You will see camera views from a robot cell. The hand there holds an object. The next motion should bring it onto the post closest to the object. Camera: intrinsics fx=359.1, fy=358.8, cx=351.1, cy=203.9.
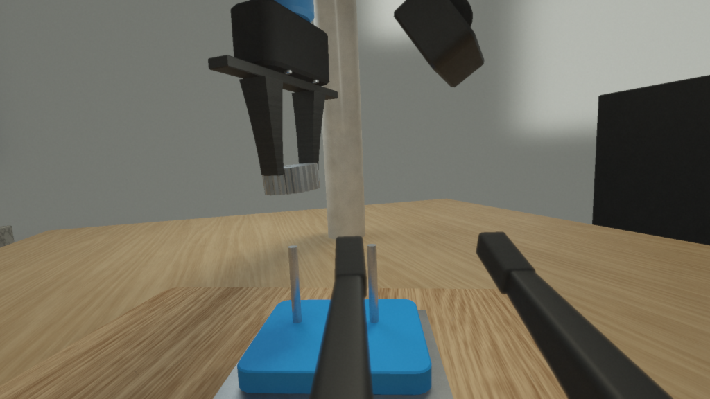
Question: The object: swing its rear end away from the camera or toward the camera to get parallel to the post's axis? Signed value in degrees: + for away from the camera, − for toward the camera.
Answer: 2

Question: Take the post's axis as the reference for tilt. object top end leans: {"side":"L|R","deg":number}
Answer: {"side":"L","deg":4}

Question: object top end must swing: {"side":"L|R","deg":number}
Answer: {"side":"R","deg":4}

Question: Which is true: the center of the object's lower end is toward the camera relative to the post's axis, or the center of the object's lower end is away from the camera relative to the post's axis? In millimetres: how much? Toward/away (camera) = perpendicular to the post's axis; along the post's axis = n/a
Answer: Unclear from this view: probably between 10.0 mm toward and 3.0 mm away. A closer look or another angle would help.
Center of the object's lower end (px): [292, 190]
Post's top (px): [292, 246]
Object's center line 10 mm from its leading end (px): [290, 176]
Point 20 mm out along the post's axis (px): [291, 220]
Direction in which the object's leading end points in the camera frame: [0.11, 0.98, 0.17]
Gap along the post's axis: 41.7 mm
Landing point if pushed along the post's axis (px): [296, 246]
